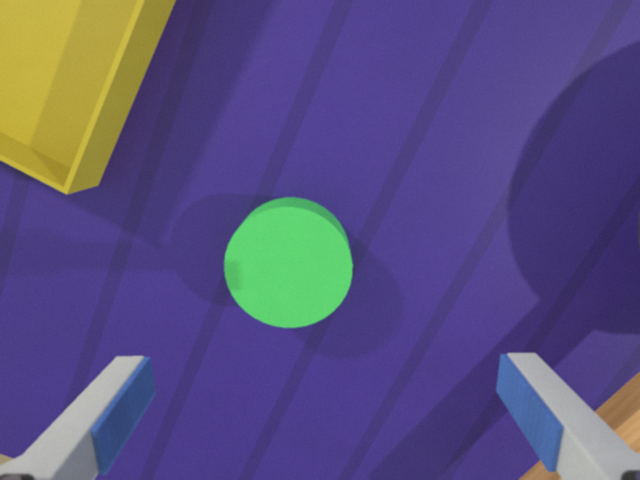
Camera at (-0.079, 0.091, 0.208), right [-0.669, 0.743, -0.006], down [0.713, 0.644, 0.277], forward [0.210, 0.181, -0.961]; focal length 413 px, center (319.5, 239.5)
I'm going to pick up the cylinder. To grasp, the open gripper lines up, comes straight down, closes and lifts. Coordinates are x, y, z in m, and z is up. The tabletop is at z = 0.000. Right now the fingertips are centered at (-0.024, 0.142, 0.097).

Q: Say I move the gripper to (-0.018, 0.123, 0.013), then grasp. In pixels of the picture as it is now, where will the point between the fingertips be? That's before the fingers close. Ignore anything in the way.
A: (288, 261)

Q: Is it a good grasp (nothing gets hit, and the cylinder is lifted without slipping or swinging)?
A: Yes.

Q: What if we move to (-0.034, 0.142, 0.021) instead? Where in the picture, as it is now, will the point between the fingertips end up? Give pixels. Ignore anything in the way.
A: (339, 267)

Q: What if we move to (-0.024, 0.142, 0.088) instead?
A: (325, 357)

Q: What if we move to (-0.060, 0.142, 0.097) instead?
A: (408, 293)

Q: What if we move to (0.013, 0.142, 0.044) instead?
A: (270, 356)

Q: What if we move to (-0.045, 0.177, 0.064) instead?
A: (428, 340)

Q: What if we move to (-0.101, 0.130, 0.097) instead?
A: (488, 158)

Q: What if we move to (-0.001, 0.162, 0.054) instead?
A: (323, 376)

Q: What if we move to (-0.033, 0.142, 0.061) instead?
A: (339, 304)
